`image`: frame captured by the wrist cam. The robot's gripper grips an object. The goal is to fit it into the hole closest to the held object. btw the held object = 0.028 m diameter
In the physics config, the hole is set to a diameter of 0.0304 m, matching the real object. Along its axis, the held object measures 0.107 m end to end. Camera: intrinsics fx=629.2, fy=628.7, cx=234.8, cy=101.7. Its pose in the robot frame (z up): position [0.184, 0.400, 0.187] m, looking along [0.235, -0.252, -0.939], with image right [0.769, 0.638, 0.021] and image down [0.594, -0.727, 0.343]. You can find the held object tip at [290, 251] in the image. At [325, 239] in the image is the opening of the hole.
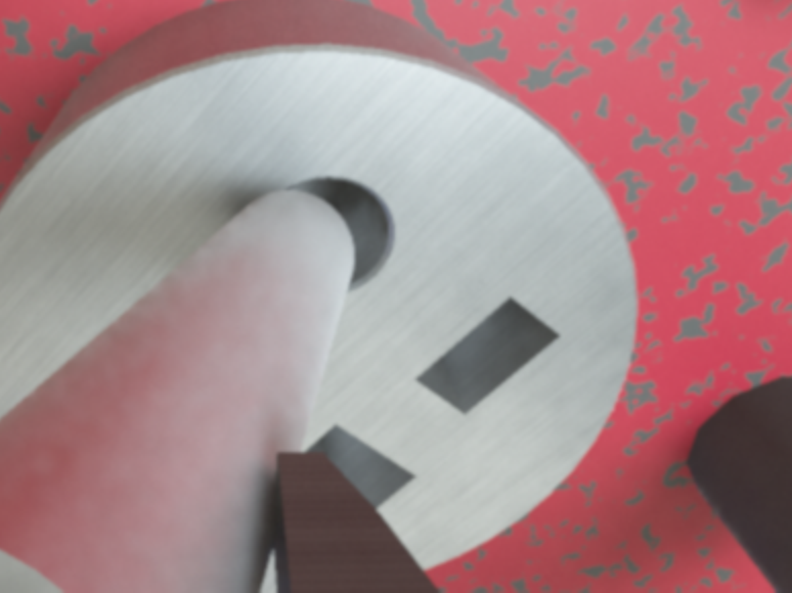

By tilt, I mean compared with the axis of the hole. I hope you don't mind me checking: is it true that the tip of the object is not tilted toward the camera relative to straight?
Yes
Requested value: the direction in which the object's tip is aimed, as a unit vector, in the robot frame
[0.40, -0.03, -0.92]
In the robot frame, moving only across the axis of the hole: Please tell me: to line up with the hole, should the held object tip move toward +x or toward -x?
+x
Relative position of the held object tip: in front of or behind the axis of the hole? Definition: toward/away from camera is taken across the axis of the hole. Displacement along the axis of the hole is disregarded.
In front
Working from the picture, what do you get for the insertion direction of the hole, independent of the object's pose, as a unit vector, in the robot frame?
[0.00, 0.00, -1.00]
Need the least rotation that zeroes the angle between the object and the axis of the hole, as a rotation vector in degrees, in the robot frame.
[2, 24, 0]
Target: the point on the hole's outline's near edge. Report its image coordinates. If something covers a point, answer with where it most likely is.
[312, 182]
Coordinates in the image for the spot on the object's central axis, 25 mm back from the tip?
[266, 290]
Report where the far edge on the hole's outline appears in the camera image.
[337, 291]
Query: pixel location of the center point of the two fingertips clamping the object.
[101, 495]
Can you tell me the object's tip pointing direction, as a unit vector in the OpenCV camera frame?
[0.27, -0.06, 0.96]
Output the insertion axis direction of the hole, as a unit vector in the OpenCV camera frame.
[-0.02, -0.34, 0.94]
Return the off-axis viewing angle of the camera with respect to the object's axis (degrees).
20
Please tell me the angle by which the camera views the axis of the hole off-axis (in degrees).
34
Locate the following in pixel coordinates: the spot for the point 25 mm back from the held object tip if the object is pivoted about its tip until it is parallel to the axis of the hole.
[304, 327]
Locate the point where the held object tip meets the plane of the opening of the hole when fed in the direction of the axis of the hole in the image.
[288, 237]
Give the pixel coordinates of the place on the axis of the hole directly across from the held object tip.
[329, 253]
